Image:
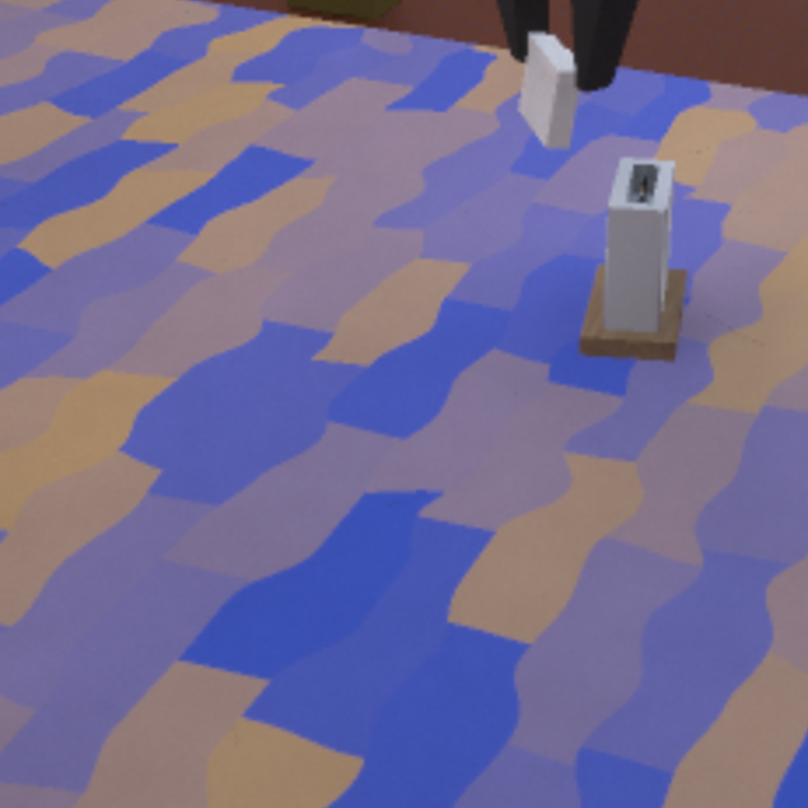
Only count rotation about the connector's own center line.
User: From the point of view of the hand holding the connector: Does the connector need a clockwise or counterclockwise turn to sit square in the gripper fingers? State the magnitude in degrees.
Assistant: Counterclockwise, 16.1°
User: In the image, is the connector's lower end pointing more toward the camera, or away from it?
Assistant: Away
